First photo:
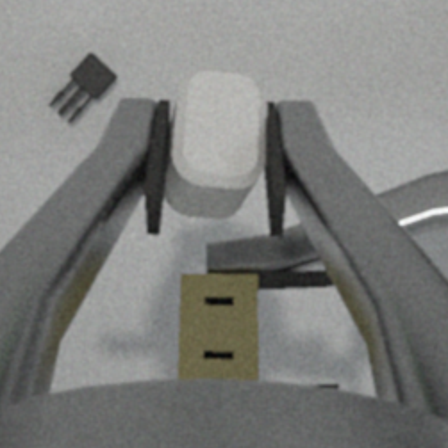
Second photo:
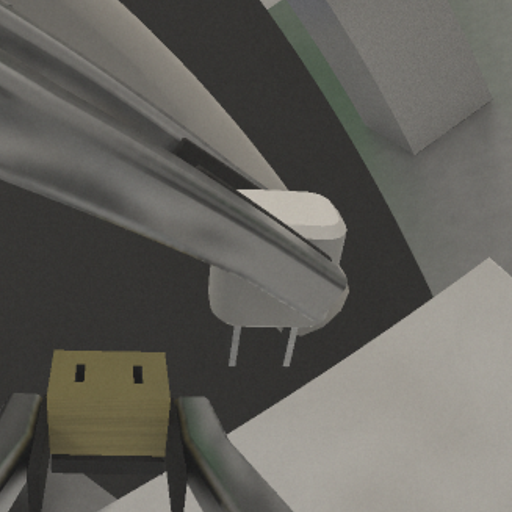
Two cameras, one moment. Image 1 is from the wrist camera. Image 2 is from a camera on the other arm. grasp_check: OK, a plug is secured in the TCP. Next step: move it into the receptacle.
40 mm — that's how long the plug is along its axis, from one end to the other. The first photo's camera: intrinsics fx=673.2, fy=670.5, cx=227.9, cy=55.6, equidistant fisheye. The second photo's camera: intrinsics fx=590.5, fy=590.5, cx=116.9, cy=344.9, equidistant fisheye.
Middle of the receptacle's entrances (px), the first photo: (218, 328)
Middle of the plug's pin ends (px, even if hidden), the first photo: (196, 188)
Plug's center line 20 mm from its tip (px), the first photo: (208, 158)
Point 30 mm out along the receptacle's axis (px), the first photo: (219, 301)
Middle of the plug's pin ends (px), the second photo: (257, 358)
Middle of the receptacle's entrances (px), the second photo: (109, 373)
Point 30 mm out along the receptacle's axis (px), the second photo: (111, 247)
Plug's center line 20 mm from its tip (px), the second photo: (269, 288)
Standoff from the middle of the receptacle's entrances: 1 mm
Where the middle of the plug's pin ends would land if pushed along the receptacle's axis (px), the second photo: (256, 361)
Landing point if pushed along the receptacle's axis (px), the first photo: (196, 189)

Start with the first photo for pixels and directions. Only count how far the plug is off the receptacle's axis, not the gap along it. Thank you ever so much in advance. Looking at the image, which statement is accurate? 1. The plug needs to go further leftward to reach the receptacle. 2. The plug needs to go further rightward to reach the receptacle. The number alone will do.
2

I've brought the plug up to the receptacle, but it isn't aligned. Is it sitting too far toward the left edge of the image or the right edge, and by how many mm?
The left edge, 4 mm

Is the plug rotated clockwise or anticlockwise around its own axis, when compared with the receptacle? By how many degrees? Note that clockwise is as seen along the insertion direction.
Clockwise, 2°

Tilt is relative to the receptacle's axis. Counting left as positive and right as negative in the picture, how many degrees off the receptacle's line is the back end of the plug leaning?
-8°

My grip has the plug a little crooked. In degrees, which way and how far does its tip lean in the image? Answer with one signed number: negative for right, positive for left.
8°

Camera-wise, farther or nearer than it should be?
Farther

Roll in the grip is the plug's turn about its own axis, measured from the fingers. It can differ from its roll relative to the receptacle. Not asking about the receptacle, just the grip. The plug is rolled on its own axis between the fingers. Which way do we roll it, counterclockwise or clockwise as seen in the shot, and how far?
Counterclockwise, 3°

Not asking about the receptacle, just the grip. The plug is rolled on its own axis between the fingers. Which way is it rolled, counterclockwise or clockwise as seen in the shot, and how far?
Clockwise, 3°

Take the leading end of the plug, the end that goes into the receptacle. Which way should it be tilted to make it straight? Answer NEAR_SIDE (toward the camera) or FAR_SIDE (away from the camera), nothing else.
NEAR_SIDE

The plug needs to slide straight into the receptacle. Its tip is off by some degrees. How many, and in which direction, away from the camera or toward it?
3 degrees, away from the camera.

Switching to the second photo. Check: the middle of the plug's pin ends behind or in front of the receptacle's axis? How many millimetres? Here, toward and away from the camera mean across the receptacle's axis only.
Behind, 11 mm

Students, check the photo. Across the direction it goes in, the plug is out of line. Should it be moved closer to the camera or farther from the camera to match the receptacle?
Closer
